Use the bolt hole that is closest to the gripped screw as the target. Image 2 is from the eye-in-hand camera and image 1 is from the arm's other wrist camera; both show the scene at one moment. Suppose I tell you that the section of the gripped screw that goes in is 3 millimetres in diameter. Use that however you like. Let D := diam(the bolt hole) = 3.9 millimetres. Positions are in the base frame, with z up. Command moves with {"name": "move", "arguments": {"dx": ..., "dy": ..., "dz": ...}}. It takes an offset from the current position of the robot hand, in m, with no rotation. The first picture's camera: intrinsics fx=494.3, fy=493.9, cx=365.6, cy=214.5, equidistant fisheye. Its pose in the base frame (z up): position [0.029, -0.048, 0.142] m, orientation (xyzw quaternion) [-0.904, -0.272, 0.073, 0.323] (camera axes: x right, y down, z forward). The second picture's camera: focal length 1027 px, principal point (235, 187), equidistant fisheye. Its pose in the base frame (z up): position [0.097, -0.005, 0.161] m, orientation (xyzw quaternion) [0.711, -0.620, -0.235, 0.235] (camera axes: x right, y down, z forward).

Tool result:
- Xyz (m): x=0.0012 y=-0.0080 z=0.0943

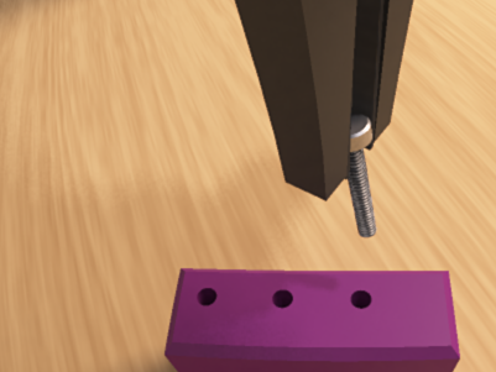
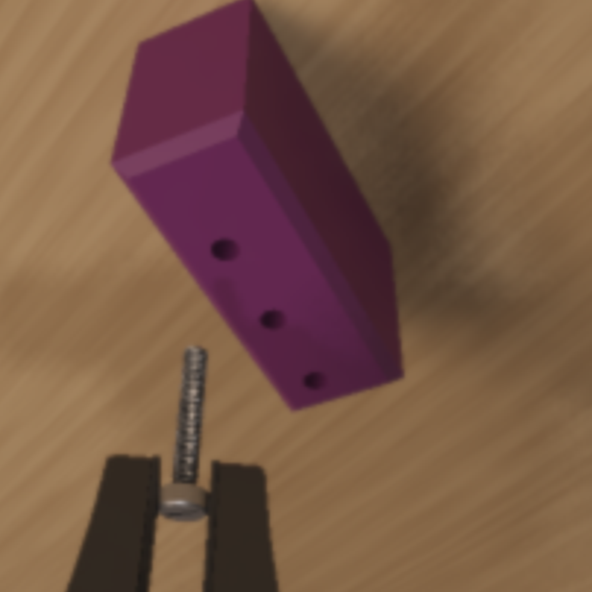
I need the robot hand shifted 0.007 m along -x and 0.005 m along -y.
{"name": "move", "arguments": {"dx": -0.0070, "dy": -0.0050, "dz": 0.0000}}

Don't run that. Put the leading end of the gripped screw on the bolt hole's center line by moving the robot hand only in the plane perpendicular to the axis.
{"name": "move", "arguments": {"dx": 0.0012, "dy": -0.0025, "dz": 0.0000}}
